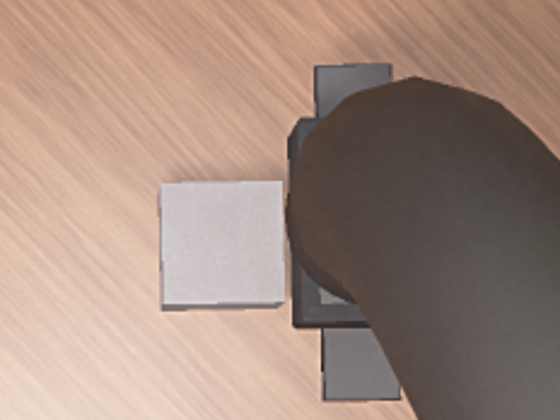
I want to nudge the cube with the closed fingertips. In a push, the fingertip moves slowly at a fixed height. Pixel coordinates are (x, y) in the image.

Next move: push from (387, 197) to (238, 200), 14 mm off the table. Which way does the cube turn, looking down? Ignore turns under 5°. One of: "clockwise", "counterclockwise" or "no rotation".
counterclockwise

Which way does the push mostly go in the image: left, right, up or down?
left
